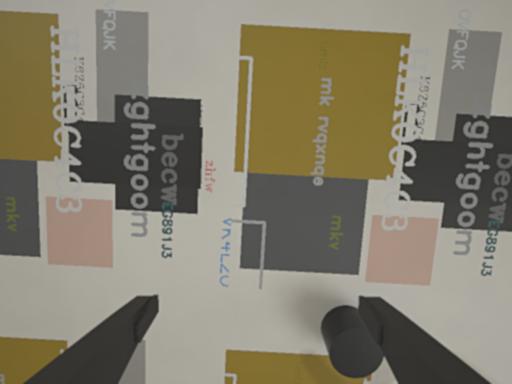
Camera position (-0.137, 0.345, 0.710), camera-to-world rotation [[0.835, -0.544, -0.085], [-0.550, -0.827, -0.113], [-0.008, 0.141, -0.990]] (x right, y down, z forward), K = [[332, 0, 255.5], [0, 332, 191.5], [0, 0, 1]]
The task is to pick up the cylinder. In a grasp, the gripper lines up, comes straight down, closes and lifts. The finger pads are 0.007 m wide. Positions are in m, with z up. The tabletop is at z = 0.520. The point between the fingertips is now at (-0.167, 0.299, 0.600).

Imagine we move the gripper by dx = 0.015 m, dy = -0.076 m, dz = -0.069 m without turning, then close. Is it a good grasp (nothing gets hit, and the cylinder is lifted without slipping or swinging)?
Yes

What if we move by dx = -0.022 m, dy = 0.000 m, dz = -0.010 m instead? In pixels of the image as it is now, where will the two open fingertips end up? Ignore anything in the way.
(121, 319) and (302, 320)

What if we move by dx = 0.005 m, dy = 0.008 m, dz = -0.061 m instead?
(192, 231) and (324, 231)

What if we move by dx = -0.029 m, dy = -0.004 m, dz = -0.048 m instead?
(145, 292) and (284, 293)

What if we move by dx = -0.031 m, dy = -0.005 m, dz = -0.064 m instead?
(154, 283) and (280, 283)

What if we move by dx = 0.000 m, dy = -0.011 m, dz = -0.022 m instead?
(190, 298) and (356, 299)

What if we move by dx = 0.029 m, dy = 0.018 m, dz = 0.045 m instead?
(156, 262) and (501, 263)

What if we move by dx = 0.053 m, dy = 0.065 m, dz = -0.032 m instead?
(195, 75) and (365, 75)
